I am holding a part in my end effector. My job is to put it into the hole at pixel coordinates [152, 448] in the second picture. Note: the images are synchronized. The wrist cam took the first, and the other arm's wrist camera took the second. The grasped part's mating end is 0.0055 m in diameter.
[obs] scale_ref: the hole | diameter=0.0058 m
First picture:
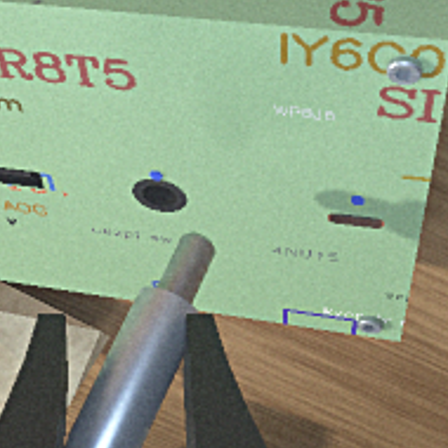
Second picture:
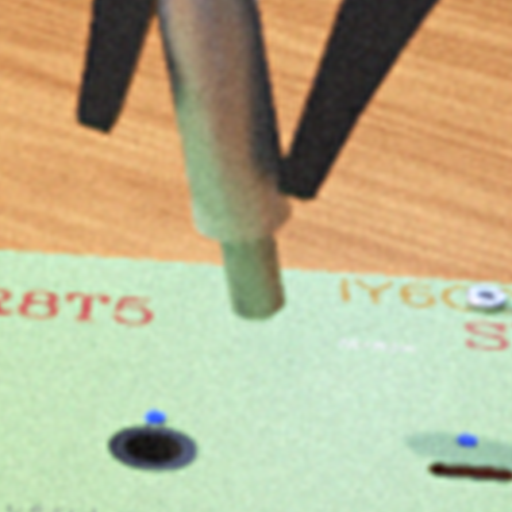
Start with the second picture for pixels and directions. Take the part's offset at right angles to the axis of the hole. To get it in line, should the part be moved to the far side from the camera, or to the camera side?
To the camera side, 7.9 mm.
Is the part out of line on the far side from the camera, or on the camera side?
On the far side from the camera, 7.9 mm.
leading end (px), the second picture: (259, 311)
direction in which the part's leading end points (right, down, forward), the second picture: [0.22, 0.84, 0.50]
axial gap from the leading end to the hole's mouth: 12.0 mm
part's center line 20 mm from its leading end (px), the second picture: (229, 134)
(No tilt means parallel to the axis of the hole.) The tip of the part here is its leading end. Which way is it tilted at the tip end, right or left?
right
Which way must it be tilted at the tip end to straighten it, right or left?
left
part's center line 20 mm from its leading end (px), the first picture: (143, 361)
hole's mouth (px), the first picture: (159, 195)
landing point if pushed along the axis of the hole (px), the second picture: (250, 415)
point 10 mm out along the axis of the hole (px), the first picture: (145, 248)
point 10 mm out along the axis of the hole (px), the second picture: (159, 359)
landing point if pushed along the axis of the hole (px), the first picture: (215, 174)
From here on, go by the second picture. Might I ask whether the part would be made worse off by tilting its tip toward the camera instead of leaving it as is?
No
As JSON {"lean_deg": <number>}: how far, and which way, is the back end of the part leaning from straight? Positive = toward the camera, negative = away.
{"lean_deg": 5}
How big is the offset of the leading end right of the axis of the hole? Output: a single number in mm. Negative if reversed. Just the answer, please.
9.3
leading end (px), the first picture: (200, 240)
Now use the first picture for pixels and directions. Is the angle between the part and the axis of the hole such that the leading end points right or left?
right
